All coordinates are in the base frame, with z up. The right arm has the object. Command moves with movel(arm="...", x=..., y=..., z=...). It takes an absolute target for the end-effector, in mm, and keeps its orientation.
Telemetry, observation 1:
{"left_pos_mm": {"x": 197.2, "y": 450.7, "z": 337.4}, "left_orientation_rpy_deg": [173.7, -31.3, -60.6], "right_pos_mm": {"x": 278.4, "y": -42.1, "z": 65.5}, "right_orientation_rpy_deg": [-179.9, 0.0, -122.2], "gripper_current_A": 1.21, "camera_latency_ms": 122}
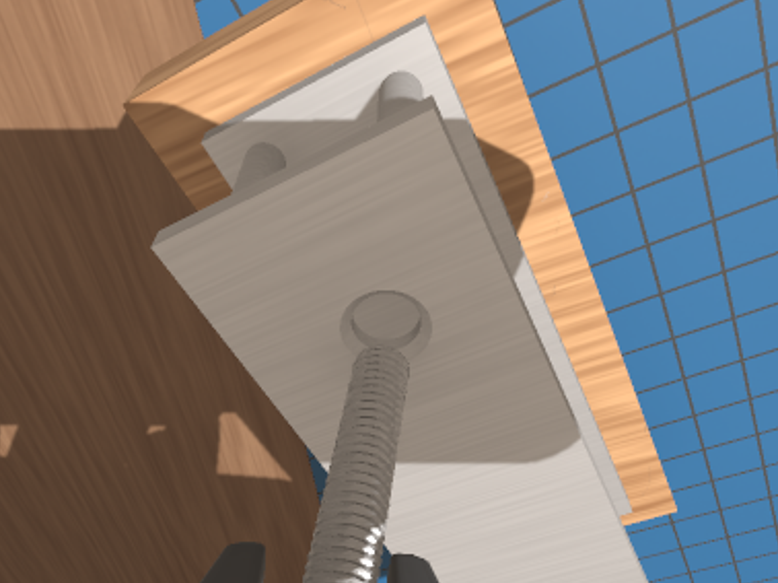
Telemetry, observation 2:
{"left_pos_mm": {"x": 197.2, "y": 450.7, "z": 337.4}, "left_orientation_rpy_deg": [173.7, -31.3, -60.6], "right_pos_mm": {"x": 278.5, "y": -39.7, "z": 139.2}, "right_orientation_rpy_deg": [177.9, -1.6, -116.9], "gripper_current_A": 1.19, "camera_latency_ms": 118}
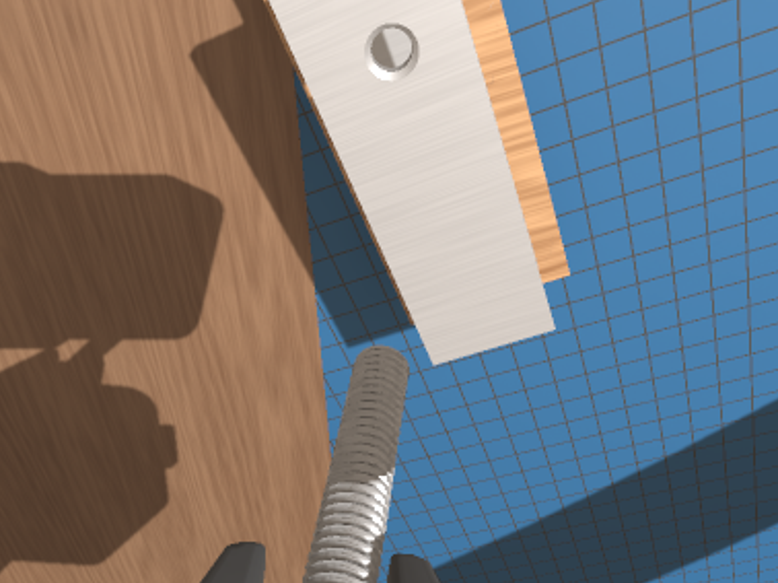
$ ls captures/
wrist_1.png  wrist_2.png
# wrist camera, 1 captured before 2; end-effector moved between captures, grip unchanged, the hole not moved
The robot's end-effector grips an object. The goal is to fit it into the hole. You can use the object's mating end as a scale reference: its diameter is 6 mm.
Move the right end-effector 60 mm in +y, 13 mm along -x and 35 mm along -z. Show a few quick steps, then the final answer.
Now at {"x": 278.5, "y": -39.7, "z": 139.2}
Move by {"x": -13.0, "y": 60.0, "z": -35.0}
x: 278.5 - 13.0 = 265.5
y: -39.7 + 60.0 = 20.3
z: 139.2 - 35.0 = 104.2
Answer: movel(arm="right", x=265.5, y=20.3, z=104.2)
